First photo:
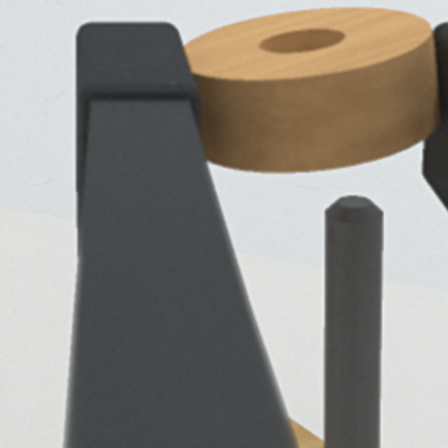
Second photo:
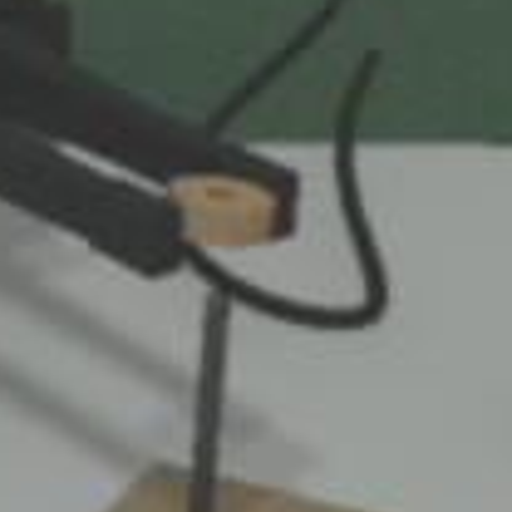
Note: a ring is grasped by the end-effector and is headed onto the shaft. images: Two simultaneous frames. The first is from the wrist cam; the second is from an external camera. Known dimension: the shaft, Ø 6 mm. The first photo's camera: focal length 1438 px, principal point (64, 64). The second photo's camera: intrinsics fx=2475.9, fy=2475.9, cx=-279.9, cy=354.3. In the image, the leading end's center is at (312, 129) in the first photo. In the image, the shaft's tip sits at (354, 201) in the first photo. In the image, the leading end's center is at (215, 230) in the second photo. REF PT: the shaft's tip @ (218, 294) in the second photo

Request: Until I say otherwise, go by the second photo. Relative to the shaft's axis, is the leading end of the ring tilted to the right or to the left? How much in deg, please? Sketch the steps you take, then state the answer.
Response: Leading end at (215, 230)
10 mm back along its center line: (222, 188)
If it were straight, that would be at (218, 189)
The difference has a component of 3.9 px to the right
At about 4.54 px/mm, that's 3.9 / 4.54 = 0.9 mm
Its top leans asin(0.9 / 10) = 5° that way, so its leading end points to the left
Answer: 5 deg left

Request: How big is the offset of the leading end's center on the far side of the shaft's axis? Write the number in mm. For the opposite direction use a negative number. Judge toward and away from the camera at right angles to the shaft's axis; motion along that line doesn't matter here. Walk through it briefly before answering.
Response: The second photo: leading end at (215, 230), shaft at (218, 294)
The first photo: leading end at (312, 129), shaft at (354, 201)
Let g be the gap along the axis, d the offset away from the second photo's camera, and s the offset to the right in the second photo
s ≈ -1.9 mm
In the second photo it looks 14.4 mm out along the axis: 0.92 g + 0.4 d = 14.4
In the first photo it looks 6.7 mm out along the axis: 0.94 g - 0.3 d + 0.18 s = 6.7
Solving: g = 10.9 mm, d = 10.8 mm
Answer: 10.8

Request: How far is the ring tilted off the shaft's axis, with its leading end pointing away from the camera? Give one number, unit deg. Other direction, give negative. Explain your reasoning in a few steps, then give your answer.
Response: If it were straight, the ring would be seen about 68° from end-on
It's seen about 72° from end-on
Its top leans 72 - 68 = 4° further from the camera, so its leading end points nearer to the camera
Answer: -4
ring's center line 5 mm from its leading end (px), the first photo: (306, 79)
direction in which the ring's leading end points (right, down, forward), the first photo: [0.16, 0.95, 0.26]
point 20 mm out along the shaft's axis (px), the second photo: (225, 211)
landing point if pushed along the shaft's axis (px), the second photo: (211, 274)
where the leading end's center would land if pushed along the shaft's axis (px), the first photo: (312, 237)

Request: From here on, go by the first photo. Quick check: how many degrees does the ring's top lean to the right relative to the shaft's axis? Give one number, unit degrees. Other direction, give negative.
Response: -6

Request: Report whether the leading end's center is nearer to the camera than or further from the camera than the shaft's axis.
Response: nearer
